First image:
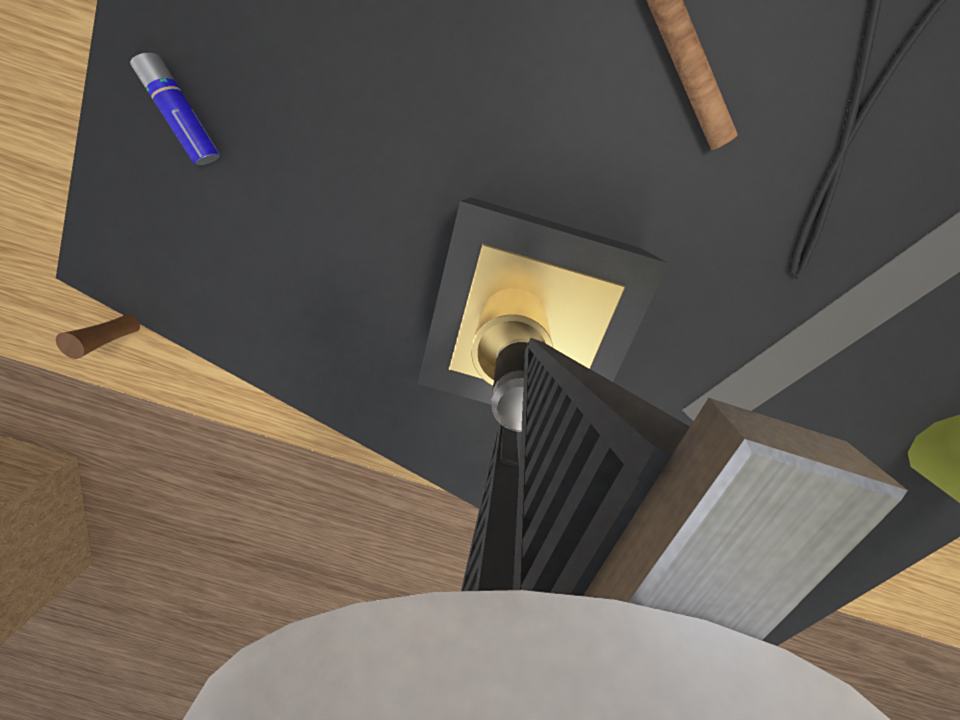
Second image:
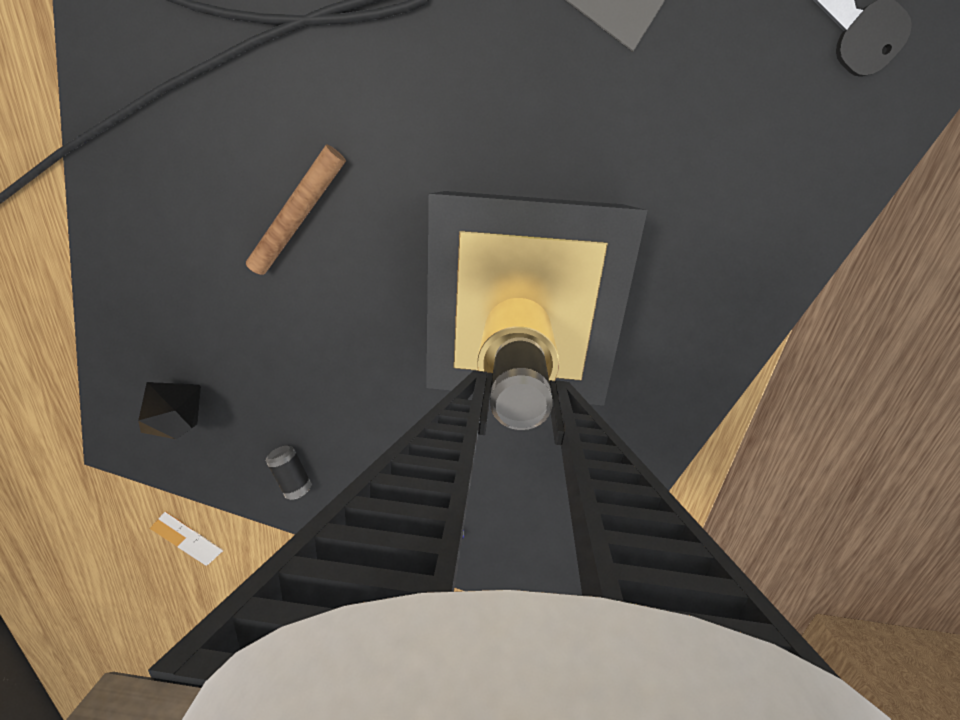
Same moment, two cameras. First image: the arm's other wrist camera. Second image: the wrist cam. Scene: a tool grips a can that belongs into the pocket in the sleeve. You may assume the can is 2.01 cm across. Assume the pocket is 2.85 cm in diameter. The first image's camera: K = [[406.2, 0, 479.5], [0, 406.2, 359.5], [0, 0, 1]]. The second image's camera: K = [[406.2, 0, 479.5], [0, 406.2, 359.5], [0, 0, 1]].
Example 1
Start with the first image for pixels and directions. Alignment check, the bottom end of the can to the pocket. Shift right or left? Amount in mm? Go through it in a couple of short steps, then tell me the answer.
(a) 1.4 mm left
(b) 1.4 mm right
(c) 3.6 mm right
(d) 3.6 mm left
Leading end at (521, 359), pocket at (512, 354)
Gap along the axis ≈ 2.2 mm
Pushed straight in, it lands at (521, 357)
Its miss has a component of 8.9 px right
Scale that way ≈ 2.47 px/mm
Offset = 8.9 / 2.47 = 3.6 mm
Answer: d
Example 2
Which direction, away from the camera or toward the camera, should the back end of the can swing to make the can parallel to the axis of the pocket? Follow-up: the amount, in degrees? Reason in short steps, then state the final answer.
If it were straight, the can would be seen about 24° from end-on
It's seen about 24° from end-on
Its back end leans 24 - 24 = 0°
Answer: 0 degrees
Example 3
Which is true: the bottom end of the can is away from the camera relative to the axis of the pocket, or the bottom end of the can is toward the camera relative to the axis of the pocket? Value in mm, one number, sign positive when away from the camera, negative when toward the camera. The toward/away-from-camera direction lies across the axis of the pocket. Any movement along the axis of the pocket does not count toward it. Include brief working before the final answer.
The first image: leading end at (521, 359), pocket at (512, 354)
The second image: leading end at (519, 358), pocket at (517, 365)
Let g be the gap along the axis, d the offset away from the first image's camera, and s the offset to the right in the first image
s ≈ 3.6 mm
In the first image it looks 2.1 mm out along the axis: 0.39 g + 0.92 d - 0.03 s = 2.1
In the second image it looks -2.6 mm out along the axis: 0.42 g - 0.17 d - 0.89 s = -2.6
Solving: g = 2.1 mm, d = 1.5 mm
Answer: 1.5
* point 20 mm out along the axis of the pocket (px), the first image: (511, 375)
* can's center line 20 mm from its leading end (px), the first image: (521, 382)
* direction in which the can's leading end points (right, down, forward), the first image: [0.08, -0.41, 0.91]
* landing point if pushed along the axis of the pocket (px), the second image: (519, 356)
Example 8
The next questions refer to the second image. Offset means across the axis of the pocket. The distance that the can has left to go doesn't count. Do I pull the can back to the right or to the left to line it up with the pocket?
left
